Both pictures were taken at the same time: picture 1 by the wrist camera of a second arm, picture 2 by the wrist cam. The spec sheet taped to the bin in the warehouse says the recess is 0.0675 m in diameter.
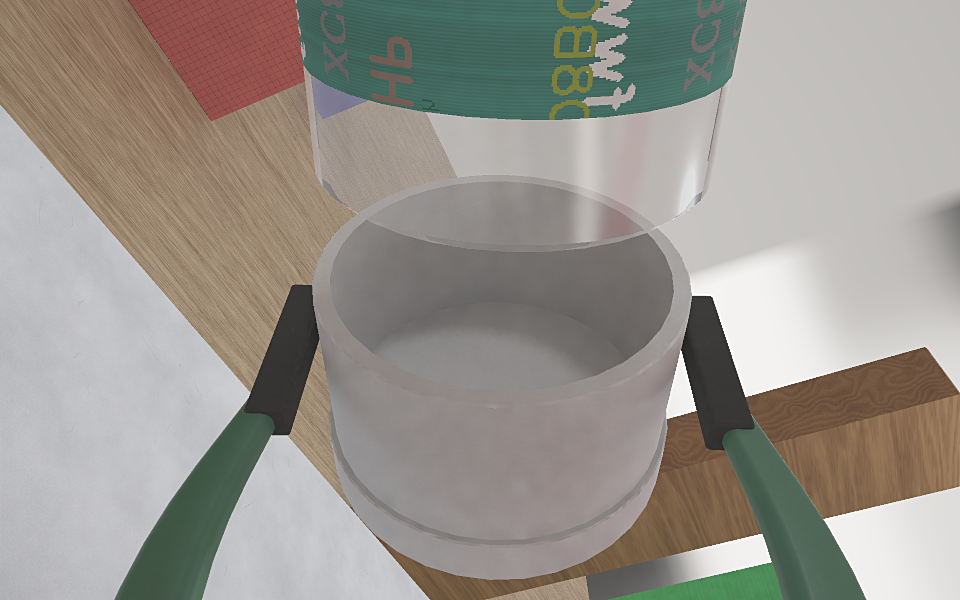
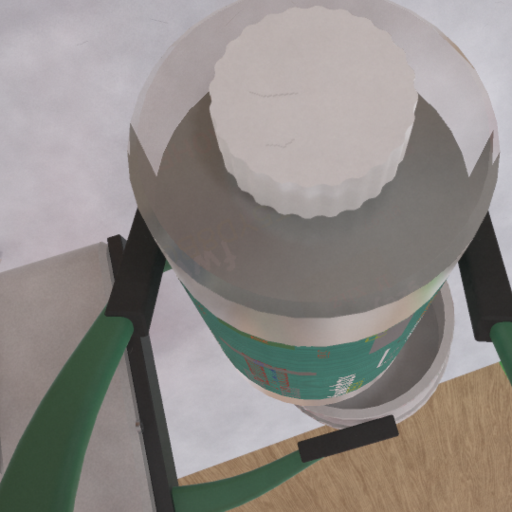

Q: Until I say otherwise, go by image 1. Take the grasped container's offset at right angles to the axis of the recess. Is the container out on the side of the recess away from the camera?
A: No
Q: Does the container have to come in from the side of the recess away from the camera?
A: No
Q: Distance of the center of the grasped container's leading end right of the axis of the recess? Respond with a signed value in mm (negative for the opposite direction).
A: 1
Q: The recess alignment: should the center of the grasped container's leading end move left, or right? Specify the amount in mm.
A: 1 mm left
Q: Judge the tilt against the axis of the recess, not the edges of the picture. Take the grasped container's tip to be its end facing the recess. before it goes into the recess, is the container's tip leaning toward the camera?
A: yes
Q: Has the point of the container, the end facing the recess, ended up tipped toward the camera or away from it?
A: Toward the camera
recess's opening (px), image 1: x=501, y=267
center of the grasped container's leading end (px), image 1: x=511, y=165
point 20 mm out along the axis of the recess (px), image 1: x=503, y=179
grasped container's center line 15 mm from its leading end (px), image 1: x=514, y=71
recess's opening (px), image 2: x=350, y=314
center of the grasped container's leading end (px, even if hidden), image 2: x=310, y=309
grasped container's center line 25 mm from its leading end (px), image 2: x=310, y=288
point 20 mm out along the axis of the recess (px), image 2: x=347, y=301
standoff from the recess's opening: 30 mm
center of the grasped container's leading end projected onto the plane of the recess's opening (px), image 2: x=319, y=326
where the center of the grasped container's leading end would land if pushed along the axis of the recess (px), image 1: x=506, y=306
